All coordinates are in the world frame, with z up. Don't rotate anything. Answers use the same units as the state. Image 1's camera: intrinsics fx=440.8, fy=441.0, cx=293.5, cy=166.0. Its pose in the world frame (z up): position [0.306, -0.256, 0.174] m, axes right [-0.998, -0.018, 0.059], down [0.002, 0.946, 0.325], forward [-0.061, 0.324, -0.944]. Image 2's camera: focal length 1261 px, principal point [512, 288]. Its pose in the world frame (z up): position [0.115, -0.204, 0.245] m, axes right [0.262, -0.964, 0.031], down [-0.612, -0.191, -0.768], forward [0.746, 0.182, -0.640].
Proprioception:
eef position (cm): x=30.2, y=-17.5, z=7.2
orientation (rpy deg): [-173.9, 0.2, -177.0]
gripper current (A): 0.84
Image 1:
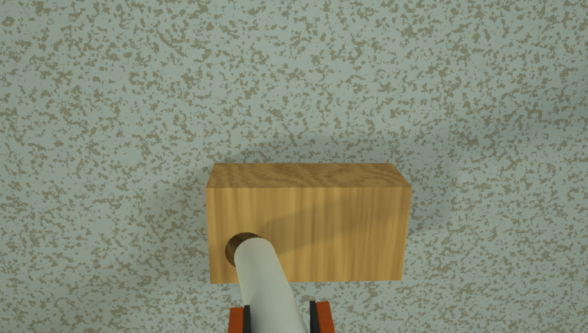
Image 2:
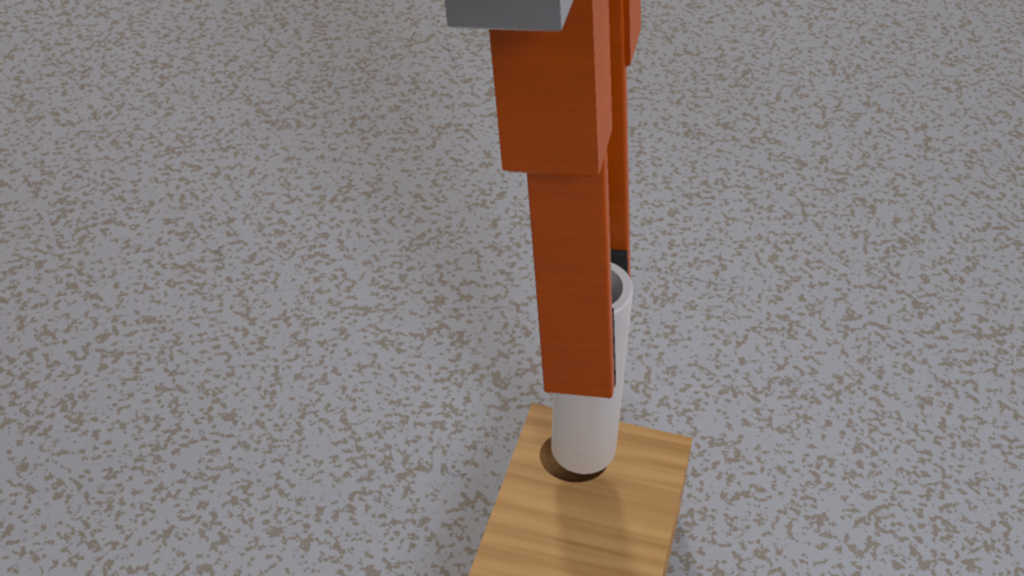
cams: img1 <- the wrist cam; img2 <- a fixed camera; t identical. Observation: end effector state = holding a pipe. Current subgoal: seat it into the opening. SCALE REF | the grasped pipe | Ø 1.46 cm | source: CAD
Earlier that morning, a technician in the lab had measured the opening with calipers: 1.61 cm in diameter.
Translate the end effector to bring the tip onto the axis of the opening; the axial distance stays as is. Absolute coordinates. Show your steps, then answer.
Now at x=30.2, y=-17.5, z=7.2
Move by x=0.3, y=0.2, z=0.0
x: 30.2 + 0.3 = 30.5
y: -17.5 + 0.2 = -17.3
z: 7.2 + 0.0 = 7.2
Final answer: x=30.5, y=-17.3, z=7.2
